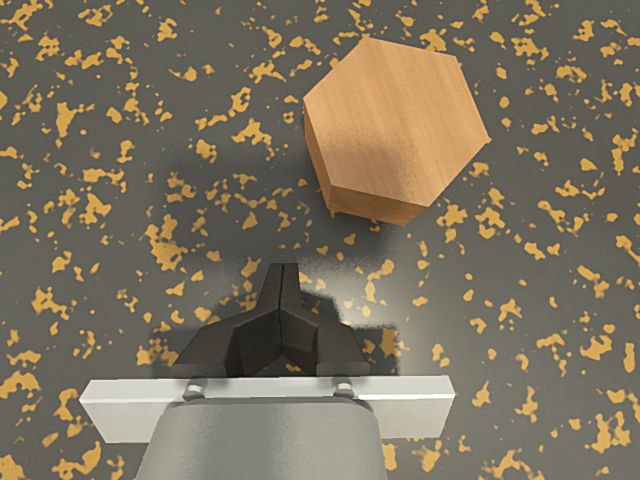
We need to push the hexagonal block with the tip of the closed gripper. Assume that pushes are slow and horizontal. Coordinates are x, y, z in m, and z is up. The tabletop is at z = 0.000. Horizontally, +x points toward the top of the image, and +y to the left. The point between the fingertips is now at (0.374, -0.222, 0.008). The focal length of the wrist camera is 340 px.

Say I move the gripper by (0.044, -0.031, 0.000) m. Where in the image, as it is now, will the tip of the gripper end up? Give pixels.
(366, 173)

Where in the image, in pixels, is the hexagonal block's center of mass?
(386, 139)

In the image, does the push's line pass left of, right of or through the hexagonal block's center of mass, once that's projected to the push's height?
Through it

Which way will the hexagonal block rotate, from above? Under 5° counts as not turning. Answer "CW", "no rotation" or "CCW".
no rotation

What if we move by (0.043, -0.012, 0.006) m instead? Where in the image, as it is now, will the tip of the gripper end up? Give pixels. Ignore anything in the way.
(317, 168)
